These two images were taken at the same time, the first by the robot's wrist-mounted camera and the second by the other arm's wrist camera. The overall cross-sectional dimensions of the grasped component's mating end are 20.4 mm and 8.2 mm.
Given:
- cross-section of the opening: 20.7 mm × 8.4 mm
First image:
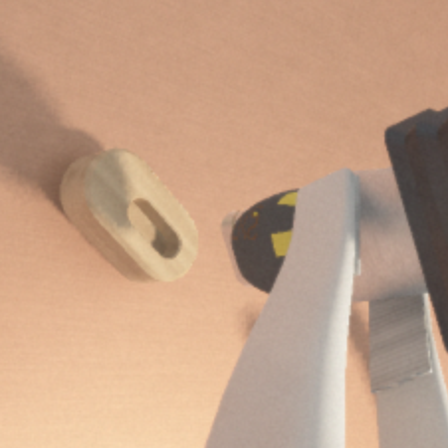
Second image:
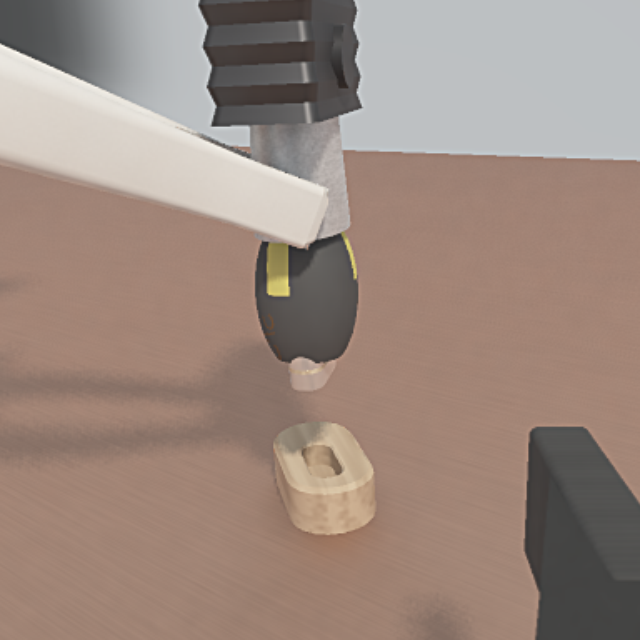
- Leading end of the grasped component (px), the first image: [238, 249]
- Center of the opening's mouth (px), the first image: [155, 228]
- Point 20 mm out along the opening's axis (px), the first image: [202, 220]
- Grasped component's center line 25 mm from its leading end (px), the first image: [310, 241]
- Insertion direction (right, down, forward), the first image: [-0.79, 0.17, 0.59]
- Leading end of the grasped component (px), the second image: [314, 376]
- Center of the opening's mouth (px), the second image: [321, 459]
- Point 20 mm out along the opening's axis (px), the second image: [316, 389]
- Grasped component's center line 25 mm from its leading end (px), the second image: [306, 276]
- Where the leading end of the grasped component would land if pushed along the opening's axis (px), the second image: [321, 476]
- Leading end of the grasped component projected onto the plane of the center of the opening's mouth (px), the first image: [172, 256]
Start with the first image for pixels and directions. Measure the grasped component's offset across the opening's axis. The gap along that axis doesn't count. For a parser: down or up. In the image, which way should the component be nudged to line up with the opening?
up
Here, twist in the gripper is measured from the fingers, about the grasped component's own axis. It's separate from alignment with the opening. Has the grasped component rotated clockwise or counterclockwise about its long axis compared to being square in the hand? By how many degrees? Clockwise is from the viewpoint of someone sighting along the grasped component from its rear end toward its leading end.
25.9 deg clockwise
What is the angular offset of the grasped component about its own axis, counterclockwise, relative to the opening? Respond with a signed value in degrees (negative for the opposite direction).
-25.9
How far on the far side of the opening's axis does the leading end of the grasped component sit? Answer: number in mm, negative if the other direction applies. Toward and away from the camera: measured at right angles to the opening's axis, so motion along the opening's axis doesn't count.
4.8
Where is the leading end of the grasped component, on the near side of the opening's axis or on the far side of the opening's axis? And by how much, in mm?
4.8 mm to the far side
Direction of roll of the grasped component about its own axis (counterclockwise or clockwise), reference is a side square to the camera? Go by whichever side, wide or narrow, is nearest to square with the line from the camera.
Counterclockwise
